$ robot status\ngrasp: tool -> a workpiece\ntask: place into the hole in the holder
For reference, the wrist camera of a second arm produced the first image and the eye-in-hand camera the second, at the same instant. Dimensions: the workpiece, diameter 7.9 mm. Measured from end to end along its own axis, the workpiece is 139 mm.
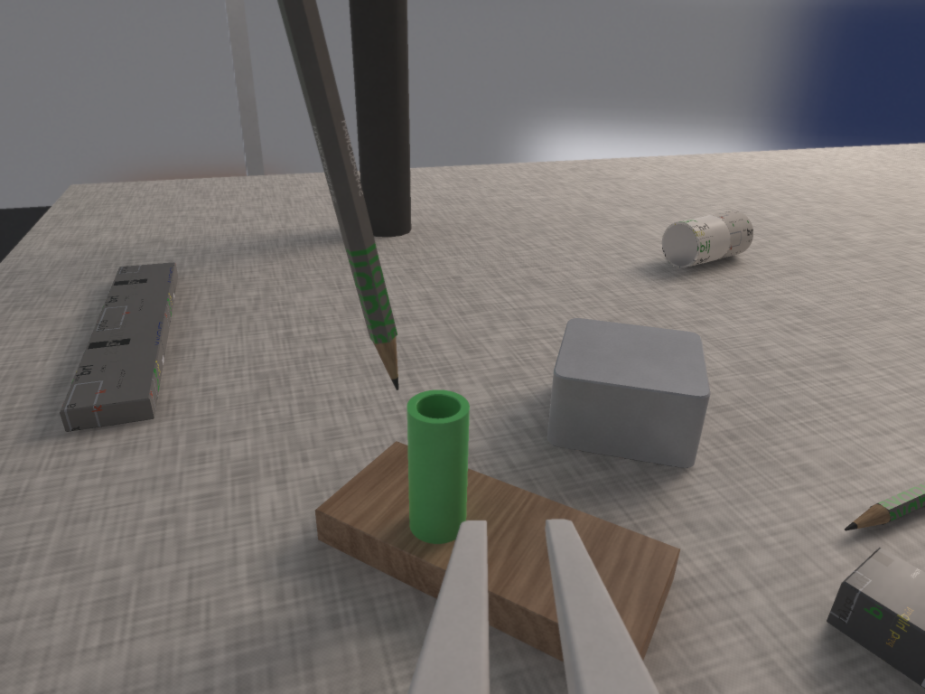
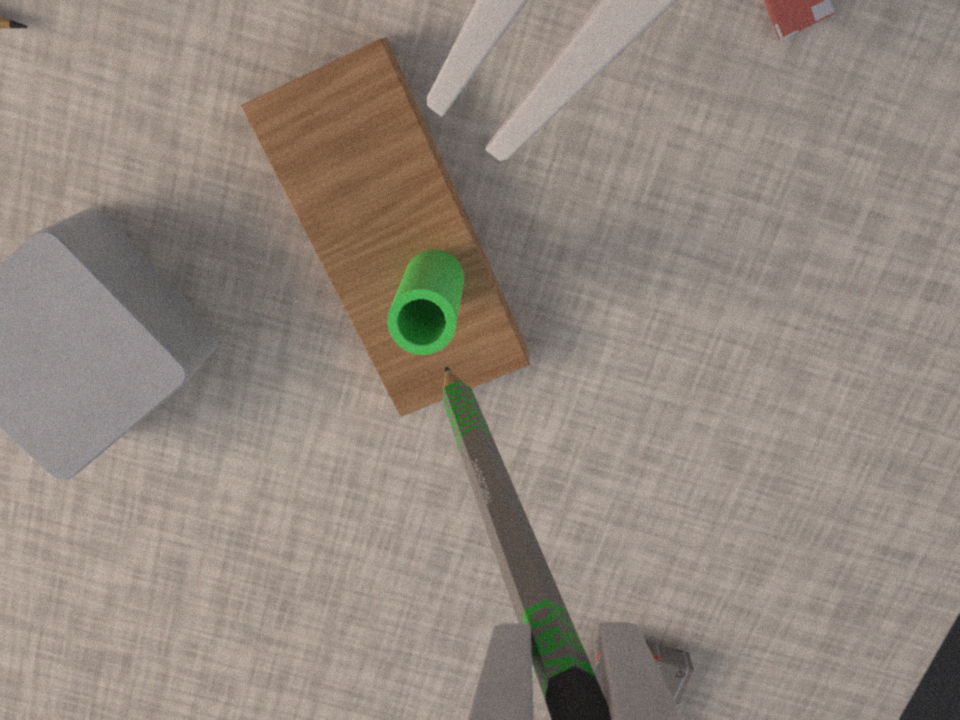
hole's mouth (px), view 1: (438, 405)
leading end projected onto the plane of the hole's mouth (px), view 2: (446, 365)
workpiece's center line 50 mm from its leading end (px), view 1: (356, 230)
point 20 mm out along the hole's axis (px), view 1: (438, 342)
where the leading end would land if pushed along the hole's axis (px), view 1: (397, 394)
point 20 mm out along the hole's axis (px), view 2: (414, 348)
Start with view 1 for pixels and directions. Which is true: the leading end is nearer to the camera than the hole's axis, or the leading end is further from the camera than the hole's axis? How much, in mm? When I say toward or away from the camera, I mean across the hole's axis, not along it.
further, 7 mm
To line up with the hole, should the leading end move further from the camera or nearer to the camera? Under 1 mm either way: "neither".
nearer
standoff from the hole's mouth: 2 mm
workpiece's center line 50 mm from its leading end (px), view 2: (478, 451)
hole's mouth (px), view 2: (421, 322)
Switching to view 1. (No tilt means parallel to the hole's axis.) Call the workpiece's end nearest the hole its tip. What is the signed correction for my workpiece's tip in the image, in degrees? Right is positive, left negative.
-10°
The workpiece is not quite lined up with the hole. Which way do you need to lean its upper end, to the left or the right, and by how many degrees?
To the right, 10°
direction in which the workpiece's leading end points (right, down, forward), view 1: [0.15, 0.83, 0.54]
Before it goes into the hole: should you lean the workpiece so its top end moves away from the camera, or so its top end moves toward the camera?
away
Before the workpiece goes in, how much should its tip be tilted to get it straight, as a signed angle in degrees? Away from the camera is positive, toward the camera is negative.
-6°
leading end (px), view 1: (397, 389)
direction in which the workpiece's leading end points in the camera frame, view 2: [-0.17, -0.35, 0.92]
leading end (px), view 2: (446, 367)
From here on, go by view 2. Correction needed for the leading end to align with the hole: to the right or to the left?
left
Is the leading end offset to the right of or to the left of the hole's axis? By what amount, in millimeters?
right, 9 mm
